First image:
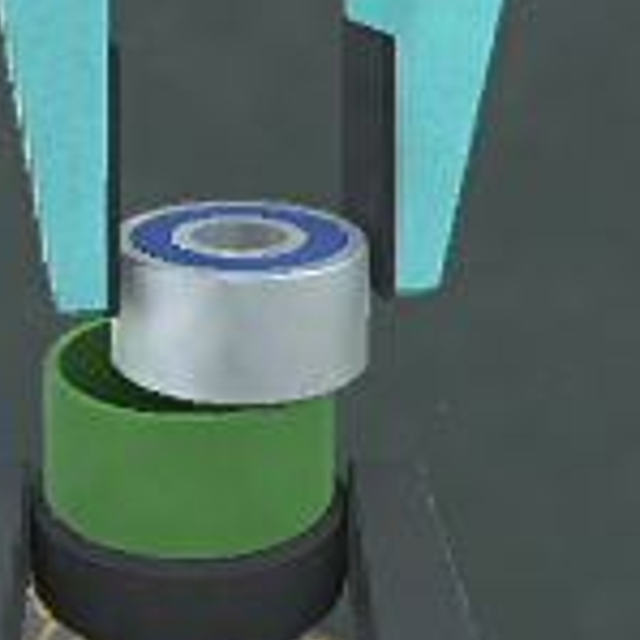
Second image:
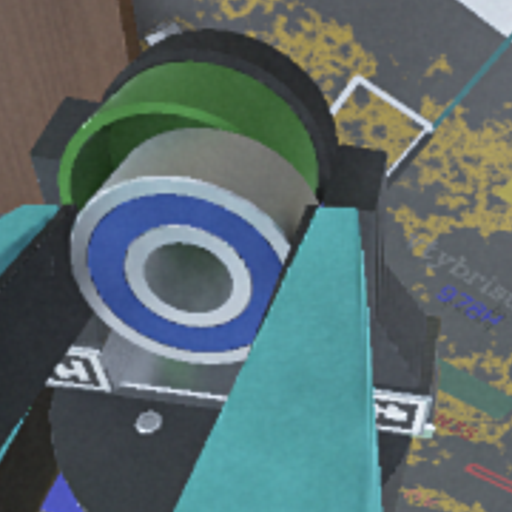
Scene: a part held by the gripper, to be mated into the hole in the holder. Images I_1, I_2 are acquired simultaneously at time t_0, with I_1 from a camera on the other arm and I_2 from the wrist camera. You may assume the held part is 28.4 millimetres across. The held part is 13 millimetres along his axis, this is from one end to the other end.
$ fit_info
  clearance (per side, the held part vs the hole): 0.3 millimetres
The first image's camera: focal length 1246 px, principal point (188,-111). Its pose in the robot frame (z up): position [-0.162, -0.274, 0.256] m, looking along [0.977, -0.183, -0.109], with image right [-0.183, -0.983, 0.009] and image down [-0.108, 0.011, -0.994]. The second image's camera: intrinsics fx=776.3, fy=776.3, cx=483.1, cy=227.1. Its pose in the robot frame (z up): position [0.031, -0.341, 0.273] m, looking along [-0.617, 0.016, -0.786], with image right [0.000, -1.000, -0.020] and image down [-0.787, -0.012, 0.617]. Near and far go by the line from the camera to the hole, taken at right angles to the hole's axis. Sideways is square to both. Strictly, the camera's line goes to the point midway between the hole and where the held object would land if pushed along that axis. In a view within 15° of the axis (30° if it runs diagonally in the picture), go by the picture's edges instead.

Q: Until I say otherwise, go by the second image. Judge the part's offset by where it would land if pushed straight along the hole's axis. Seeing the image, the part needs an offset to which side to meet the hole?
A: The left
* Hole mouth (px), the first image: (189,357)
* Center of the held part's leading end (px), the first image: (238,349)
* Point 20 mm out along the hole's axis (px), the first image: (189,177)
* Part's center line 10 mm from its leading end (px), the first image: (238,259)
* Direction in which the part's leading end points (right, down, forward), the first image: [0.00, 1.00, 0.02]
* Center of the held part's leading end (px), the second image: (219,222)
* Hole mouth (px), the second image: (180,210)
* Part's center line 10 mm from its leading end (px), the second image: (195,266)
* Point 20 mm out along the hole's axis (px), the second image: (120,303)
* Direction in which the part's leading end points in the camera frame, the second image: [0.01, -0.54, 0.84]
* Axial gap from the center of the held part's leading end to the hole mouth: 1.0 mm
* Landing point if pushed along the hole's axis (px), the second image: (221,218)
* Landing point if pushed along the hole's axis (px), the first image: (238,358)
